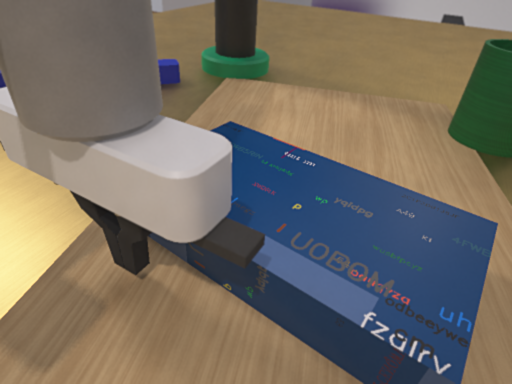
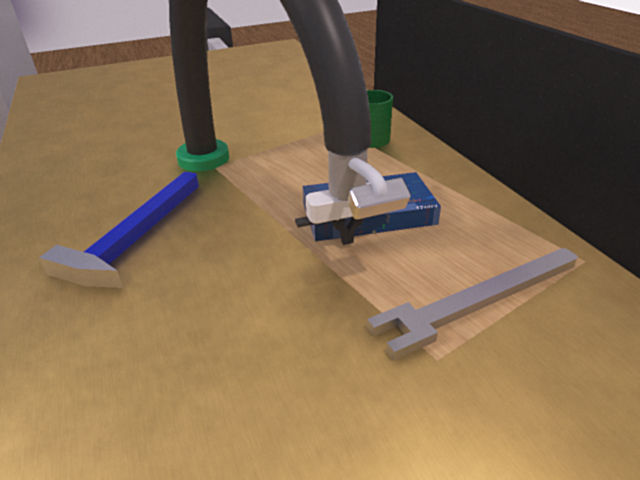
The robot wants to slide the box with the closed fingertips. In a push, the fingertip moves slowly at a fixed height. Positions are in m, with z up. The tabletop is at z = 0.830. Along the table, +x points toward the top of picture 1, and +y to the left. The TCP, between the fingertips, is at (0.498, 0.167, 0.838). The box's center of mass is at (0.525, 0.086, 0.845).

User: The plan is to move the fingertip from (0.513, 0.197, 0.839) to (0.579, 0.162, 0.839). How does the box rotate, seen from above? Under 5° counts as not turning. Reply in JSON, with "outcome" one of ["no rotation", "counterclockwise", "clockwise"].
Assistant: {"outcome": "clockwise"}
